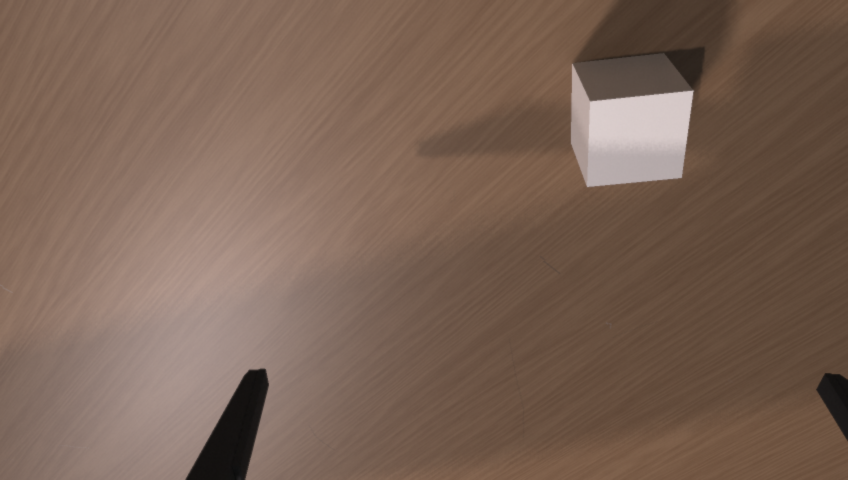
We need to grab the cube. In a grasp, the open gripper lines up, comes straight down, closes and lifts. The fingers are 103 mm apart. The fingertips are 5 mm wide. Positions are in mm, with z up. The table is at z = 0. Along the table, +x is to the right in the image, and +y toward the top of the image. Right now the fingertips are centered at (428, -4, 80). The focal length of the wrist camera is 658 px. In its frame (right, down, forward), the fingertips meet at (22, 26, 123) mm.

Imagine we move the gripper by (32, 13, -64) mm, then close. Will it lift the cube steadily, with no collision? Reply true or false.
true

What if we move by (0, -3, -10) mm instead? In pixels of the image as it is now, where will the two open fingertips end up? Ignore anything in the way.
(279, 350) and (790, 354)

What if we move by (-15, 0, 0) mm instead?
(190, 375) and (741, 380)

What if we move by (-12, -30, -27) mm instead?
(258, 374) and (676, 378)

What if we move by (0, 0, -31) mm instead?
(294, 271) and (753, 275)
